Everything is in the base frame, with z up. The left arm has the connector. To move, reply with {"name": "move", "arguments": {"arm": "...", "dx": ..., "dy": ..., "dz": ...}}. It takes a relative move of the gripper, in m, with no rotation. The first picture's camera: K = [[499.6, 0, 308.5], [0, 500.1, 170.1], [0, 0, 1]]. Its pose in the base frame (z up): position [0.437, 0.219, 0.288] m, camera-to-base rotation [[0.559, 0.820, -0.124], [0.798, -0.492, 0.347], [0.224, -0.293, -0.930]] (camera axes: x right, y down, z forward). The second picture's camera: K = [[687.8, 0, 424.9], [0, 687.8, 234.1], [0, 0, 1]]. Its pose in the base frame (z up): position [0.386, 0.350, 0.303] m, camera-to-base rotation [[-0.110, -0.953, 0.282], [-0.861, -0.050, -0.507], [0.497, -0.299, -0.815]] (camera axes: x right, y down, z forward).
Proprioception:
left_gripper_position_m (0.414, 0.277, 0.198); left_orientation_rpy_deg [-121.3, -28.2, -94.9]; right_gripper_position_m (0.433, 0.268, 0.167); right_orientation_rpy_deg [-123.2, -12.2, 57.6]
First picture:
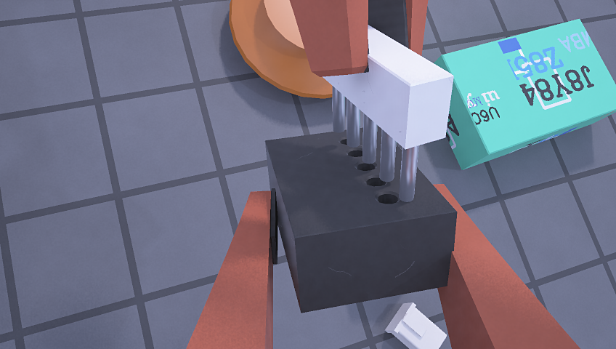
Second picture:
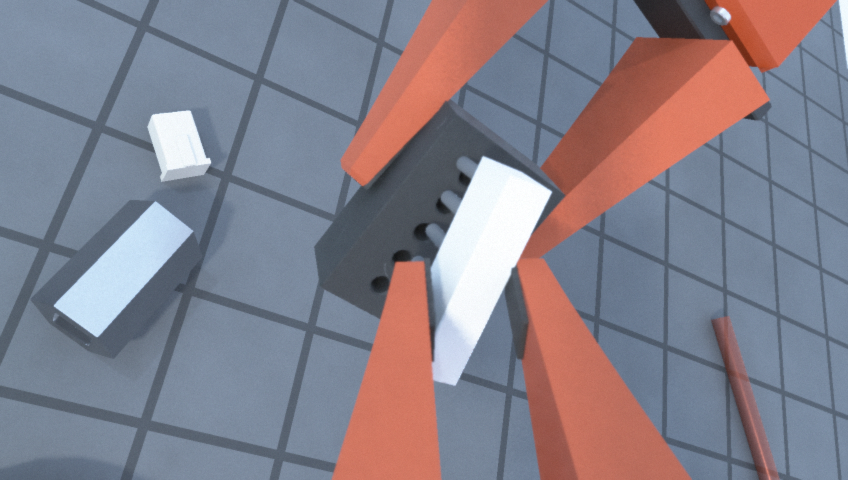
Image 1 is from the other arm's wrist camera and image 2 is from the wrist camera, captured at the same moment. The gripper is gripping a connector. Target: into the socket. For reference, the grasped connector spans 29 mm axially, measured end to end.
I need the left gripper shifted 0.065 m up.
{"name": "move", "arguments": {"arm": "left", "dx": 0.000, "dy": 0.000, "dz": 0.065}}
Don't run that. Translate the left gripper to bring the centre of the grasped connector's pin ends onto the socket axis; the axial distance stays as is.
{"name": "move", "arguments": {"arm": "left", "dx": -0.001, "dy": 0.001, "dz": -0.002}}
